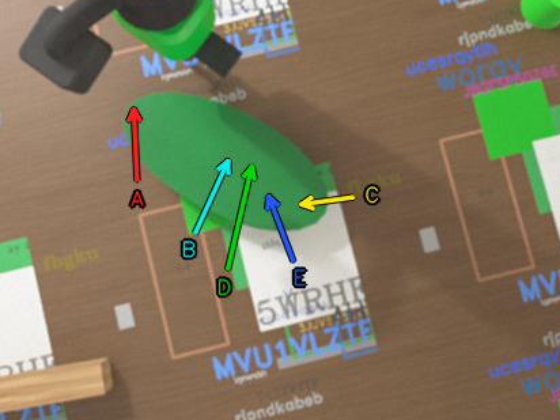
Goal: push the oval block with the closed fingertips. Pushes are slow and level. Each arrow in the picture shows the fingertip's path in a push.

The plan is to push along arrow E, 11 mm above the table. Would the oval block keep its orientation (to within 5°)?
No.
